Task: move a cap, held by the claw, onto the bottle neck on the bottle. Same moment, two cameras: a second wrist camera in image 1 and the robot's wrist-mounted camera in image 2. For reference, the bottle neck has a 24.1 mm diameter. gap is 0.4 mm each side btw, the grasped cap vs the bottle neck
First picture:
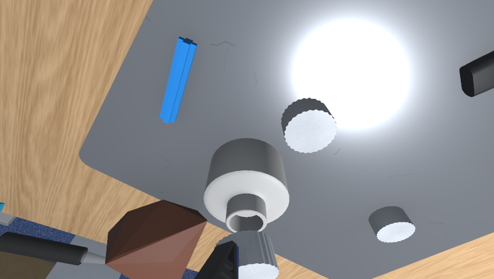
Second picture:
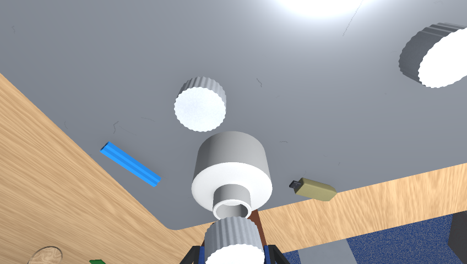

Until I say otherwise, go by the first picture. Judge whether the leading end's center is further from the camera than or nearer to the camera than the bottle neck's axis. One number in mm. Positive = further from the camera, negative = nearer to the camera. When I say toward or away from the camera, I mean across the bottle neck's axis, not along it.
0.5
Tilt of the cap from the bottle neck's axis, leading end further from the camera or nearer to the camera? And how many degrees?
2 degrees nearer
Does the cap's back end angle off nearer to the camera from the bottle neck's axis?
No
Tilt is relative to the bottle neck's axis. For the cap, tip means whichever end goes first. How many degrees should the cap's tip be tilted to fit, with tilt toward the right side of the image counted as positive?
10°
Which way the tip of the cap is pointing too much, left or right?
It points too much to the left.
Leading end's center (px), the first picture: (242, 246)
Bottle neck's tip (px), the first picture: (246, 223)
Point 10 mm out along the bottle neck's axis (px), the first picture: (246, 240)
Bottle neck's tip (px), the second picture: (232, 212)
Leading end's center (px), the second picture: (231, 235)
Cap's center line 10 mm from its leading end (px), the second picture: (233, 252)
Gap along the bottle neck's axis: 13.3 mm
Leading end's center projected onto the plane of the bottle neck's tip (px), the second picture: (231, 213)
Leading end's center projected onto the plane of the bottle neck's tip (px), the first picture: (243, 224)
